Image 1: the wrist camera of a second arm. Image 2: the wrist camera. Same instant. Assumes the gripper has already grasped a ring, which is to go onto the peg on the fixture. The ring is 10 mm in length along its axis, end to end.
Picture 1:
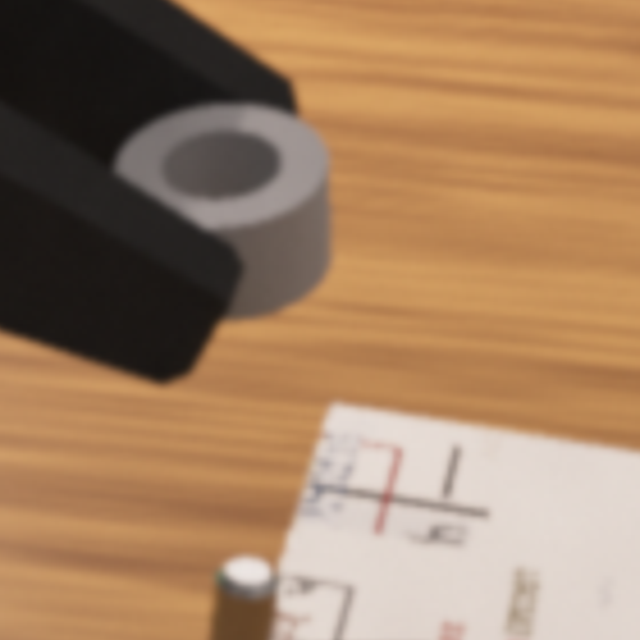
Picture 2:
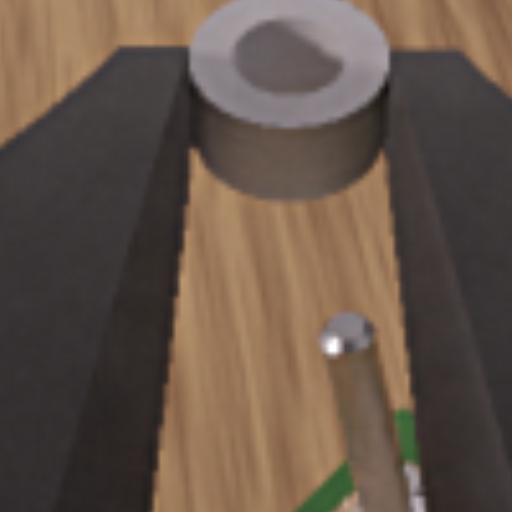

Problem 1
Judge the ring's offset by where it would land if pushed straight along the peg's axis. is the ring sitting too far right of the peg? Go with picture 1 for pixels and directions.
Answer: no
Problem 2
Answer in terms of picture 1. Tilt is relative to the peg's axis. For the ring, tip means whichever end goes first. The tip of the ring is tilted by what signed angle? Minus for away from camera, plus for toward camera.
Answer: -9.3°
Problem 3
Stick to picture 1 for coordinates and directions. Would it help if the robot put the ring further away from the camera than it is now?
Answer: No
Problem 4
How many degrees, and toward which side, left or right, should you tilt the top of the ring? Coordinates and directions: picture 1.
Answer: 7.8 degrees, right
